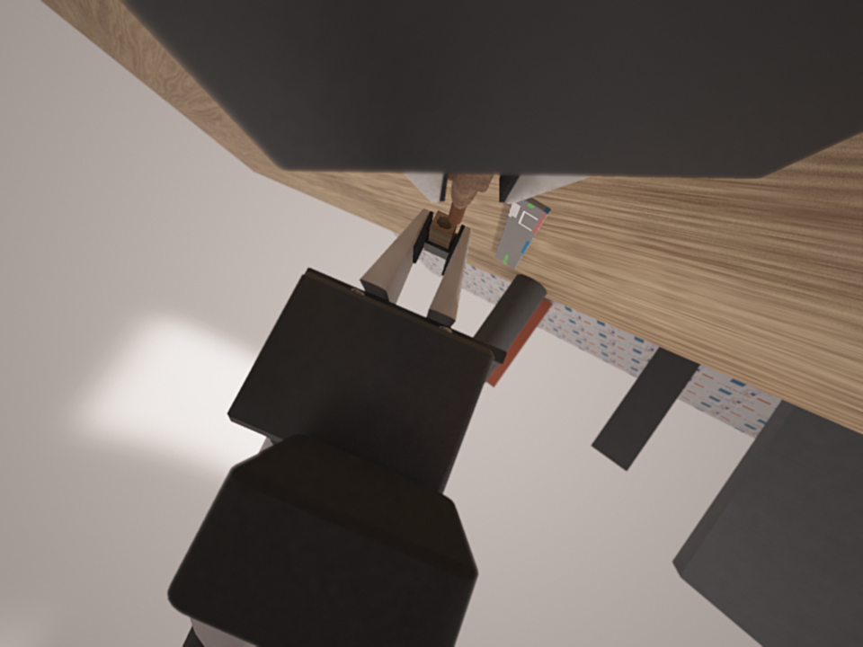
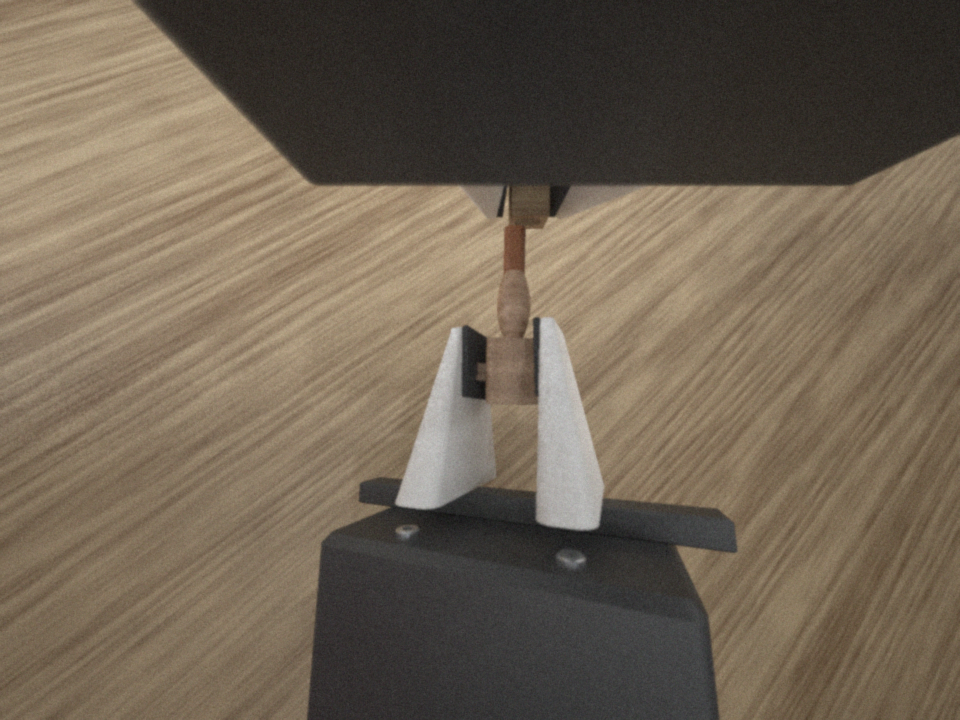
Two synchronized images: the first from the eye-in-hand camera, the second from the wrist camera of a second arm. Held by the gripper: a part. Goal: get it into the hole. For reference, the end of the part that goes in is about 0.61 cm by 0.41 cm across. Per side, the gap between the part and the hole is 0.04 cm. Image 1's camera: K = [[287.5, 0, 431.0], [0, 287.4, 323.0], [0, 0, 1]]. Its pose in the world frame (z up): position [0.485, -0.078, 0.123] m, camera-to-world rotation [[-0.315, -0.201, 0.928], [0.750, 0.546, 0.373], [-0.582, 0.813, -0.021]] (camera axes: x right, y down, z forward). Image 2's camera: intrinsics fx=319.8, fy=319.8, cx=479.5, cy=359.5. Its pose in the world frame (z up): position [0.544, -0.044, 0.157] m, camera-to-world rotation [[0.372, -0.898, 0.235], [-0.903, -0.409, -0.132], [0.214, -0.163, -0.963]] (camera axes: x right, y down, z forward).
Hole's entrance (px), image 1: (444, 222)
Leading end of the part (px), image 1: (454, 219)
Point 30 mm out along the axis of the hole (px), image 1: (454, 175)
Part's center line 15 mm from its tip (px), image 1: (461, 198)
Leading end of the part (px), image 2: (515, 227)
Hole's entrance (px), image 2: (528, 222)
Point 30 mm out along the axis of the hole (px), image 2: (528, 333)
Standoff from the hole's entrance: 0.2 mm
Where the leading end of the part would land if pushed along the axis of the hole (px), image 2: (515, 227)
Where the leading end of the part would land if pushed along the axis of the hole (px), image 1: (454, 219)
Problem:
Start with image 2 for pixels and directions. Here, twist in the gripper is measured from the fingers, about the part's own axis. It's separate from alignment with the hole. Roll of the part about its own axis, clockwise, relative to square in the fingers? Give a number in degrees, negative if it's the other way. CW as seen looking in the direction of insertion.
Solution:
19.6
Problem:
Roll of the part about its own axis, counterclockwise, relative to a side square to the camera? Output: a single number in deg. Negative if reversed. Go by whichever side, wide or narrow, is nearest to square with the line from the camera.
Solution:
-3.2
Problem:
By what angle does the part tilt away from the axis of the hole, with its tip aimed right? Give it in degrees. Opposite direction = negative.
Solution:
1.2
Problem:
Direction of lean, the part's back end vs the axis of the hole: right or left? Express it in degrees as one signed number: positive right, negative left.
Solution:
-1.2
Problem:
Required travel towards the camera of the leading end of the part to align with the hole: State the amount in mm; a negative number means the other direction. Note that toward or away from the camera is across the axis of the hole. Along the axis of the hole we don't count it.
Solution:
2.4
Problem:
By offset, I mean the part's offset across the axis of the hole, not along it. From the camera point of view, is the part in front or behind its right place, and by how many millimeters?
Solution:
Behind, 2.4 mm
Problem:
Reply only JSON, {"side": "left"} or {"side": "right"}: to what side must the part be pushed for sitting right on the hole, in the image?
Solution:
{"side": "right"}
